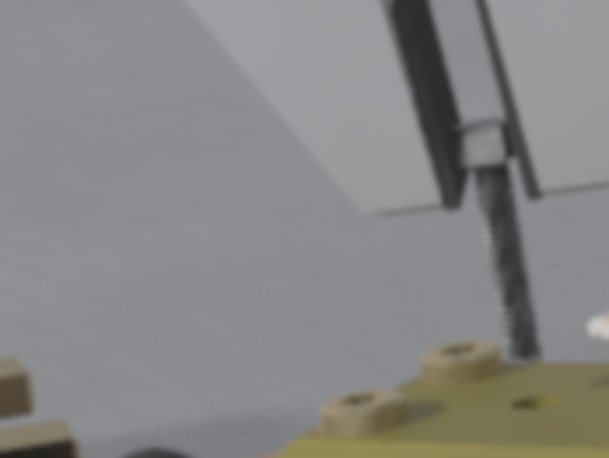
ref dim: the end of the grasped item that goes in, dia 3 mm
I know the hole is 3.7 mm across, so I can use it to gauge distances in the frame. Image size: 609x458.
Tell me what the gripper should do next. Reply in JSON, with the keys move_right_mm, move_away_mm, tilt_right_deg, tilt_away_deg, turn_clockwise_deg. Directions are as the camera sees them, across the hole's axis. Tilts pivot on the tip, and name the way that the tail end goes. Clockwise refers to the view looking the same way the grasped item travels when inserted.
{"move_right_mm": 0.3, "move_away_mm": 0.1, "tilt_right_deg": 1, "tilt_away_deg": -1, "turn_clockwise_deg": 0}
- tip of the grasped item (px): [524, 360]
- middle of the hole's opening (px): [535, 402]
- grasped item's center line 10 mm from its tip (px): [502, 231]
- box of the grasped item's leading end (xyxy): [504, 354, 543, 365]
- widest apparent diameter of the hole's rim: 49 px
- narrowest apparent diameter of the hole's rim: 12 px
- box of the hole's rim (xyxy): [510, 395, 559, 409]
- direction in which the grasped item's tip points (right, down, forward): [0.16, 0.95, 0.28]
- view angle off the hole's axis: 75°
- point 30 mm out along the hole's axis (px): [475, 10]
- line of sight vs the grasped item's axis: 77°
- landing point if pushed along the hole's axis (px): [530, 403]
